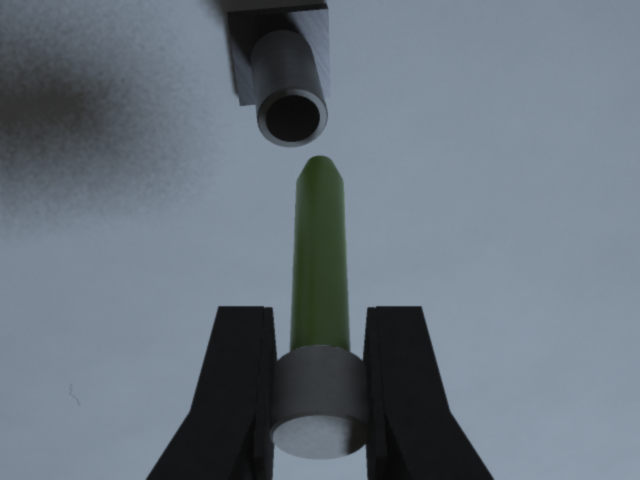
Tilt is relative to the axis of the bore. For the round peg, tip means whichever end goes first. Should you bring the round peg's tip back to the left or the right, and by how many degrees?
The left, 7.8°
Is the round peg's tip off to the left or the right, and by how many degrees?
The right, 7.8°
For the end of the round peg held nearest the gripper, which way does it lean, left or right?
left
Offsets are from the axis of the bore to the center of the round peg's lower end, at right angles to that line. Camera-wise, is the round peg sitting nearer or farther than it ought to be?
farther
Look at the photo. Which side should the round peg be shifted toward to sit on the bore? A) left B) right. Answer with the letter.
A
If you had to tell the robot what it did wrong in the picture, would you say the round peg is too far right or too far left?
I'd say it's too far right.
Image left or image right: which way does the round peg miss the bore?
Image right
